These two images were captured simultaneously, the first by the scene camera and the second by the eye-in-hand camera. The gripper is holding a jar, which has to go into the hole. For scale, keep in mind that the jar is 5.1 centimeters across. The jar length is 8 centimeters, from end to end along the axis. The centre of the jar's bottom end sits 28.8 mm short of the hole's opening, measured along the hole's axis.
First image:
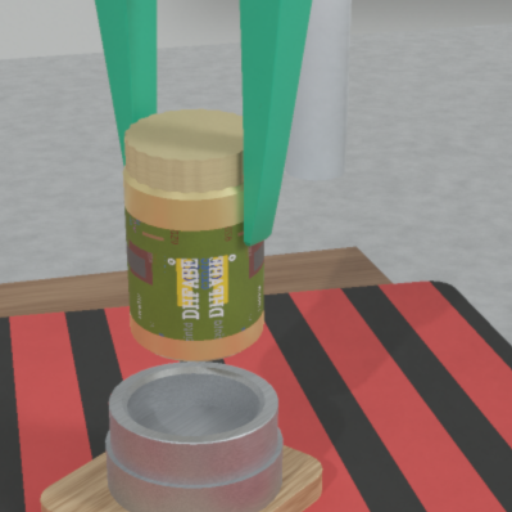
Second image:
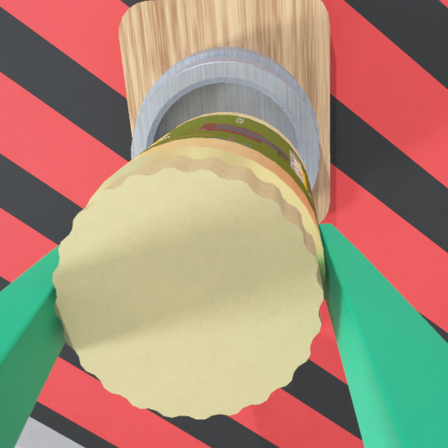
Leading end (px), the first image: (196, 328)
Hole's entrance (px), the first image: (193, 399)
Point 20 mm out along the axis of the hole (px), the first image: (192, 353)
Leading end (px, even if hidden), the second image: (226, 195)
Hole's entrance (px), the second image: (225, 159)
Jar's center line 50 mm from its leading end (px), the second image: (206, 247)
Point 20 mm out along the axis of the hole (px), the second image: (224, 175)
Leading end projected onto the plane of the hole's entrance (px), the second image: (228, 170)
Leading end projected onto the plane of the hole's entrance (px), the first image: (198, 395)
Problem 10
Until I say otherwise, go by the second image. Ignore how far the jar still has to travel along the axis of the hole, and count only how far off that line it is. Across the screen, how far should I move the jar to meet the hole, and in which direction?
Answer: 1.3 mm to the left
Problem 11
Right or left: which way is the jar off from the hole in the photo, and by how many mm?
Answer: Right, 1.3 mm
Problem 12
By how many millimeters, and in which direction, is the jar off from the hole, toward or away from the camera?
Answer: 3.7 mm away from the camera
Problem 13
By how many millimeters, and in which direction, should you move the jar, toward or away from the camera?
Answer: 3.7 mm toward the camera
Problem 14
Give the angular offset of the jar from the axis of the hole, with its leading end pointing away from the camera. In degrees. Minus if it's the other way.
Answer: 4
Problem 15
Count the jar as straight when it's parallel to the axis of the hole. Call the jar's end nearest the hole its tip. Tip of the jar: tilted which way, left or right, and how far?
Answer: 4° to the right
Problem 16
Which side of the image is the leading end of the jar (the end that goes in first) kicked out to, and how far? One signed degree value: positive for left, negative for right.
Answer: -4°
